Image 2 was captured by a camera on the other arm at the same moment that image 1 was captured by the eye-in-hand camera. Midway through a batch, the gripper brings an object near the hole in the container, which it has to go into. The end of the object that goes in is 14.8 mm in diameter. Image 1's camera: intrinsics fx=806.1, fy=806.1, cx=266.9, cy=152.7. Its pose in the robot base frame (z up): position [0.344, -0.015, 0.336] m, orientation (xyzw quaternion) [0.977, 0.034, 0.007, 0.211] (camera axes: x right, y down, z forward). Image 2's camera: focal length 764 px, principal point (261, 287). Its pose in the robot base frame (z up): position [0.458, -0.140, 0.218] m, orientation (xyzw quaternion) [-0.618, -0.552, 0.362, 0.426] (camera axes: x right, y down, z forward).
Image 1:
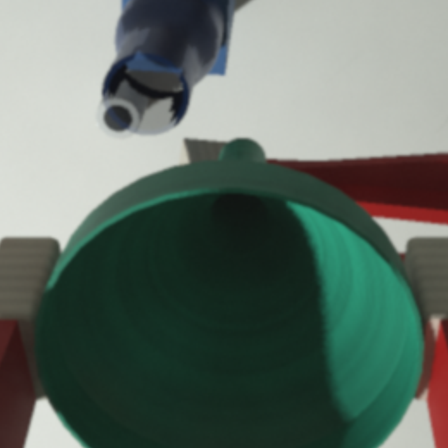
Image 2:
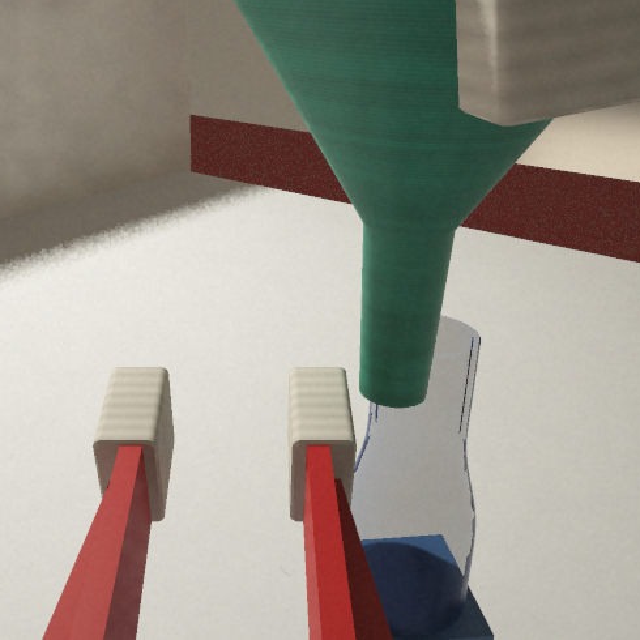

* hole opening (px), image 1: (145, 95)
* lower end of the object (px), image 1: (242, 158)
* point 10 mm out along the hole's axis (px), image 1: (140, 110)
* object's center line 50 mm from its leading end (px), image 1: (235, 265)
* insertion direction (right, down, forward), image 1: [0.00, -0.41, 0.91]
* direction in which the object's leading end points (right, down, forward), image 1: [0.00, -0.41, 0.91]
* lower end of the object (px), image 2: (392, 390)
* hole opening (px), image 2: (427, 333)
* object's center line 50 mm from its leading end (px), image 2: (421, 103)
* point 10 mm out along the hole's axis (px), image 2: (432, 289)
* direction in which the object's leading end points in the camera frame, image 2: [-0.02, 0.93, 0.37]
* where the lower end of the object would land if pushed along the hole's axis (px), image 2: (392, 396)
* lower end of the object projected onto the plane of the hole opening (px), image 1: (242, 157)
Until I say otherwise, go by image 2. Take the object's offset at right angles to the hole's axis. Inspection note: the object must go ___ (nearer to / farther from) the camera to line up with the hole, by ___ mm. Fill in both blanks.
Farther from, 28.4 mm
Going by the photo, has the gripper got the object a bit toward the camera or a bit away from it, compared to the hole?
A bit toward the camera, 28.4 mm.
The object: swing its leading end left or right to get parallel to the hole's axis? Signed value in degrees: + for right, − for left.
0.0
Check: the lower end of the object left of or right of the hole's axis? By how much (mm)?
left, 5.5 mm
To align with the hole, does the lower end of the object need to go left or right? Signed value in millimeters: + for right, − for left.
5.5
